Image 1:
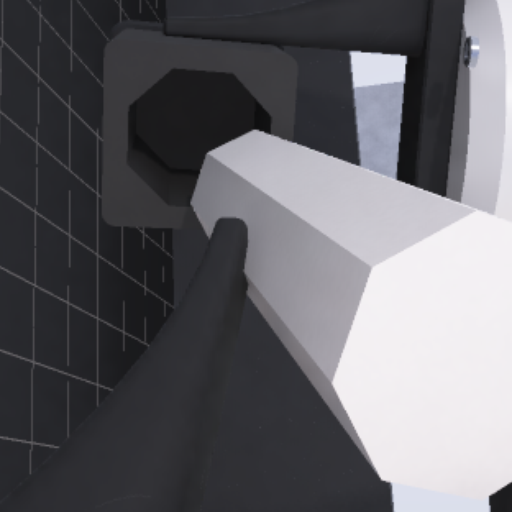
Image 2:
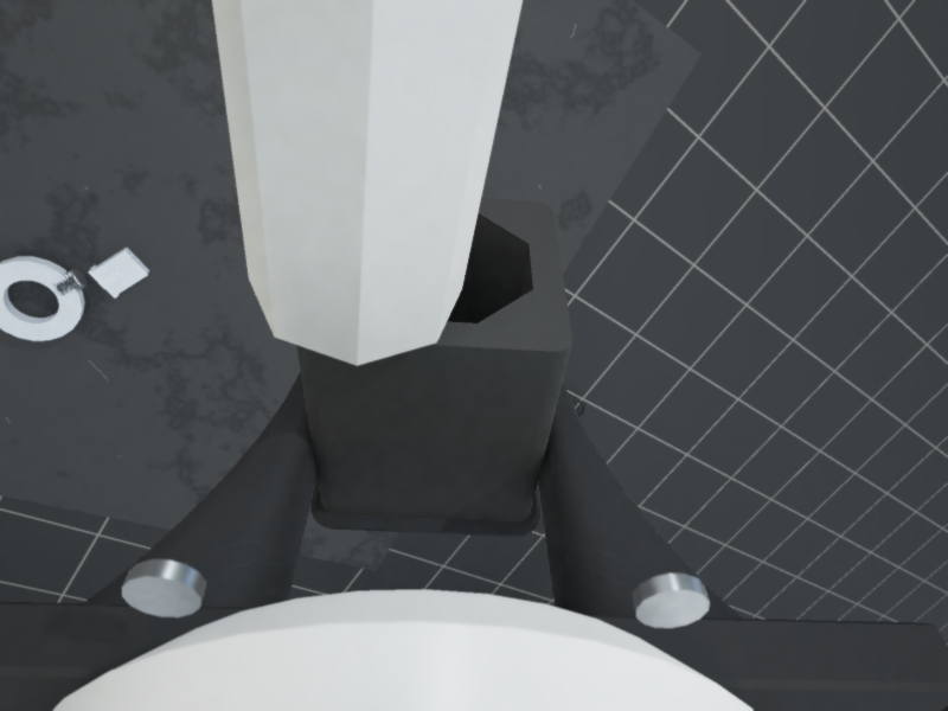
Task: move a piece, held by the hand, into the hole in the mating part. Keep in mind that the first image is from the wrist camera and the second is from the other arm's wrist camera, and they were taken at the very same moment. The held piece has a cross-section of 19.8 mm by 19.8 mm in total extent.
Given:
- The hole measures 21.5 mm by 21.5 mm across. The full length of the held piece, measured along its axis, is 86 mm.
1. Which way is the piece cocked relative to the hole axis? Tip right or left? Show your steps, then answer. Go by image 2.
Tip at [358, 283]
20 mm back along its center line: [366, 101]
If it were straight, that would be at [346, 88]
The difference has a component of 21.2 px right
At about 12.7 px/mm, that's 21.2 / 12.7 = 1.7 mm
Its back end leans asin(1.7 / 20) = 5° that way, so its tip points left
=> left
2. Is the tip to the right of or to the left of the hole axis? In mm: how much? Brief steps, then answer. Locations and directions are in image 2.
Tip at [358, 283], hole at [439, 259]
Gap along the axis ≈ 3.2 mm
Pushed straight in, it lands at [360, 307]
Its miss has a component of 79.3 px left
Scale that way ≈ 9.06 px/mm
Offset = 79.3 / 9.06 = 8.8 mm
=> left, 8.8 mm
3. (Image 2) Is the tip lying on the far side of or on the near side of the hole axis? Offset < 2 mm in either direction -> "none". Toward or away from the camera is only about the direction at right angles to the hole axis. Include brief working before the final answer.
Tip at [358, 283], hole at [439, 259]
Gap along the axis ≈ 3.2 mm
Pushed straight in, it lands at [360, 307]
Its miss has a component of 48.4 px to the near side
Scale that way ≈ 5.61 px/mm
Offset = 48.4 / 5.61 = 8.6 mm
=> near side
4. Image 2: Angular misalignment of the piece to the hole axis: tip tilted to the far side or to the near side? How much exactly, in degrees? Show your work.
Tip at [358, 283]
20 mm back along its center line: [366, 101]
If it were straight, that would be at [346, 88]
The difference has a component of 10.3 px to the near side
At about 5.27 px/mm, that's 10.3 / 5.27 = 2.0 mm
Its back end leans asin(2.0 / 20) = 6° that way, so its tip points to the far side
=> far side, 6 degrees
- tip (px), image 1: [259, 197]
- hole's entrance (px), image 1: [200, 140]
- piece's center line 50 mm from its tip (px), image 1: [343, 259]
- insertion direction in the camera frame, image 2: [-0.07, 0.71, 0.70]
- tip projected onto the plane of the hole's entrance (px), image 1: [258, 193]
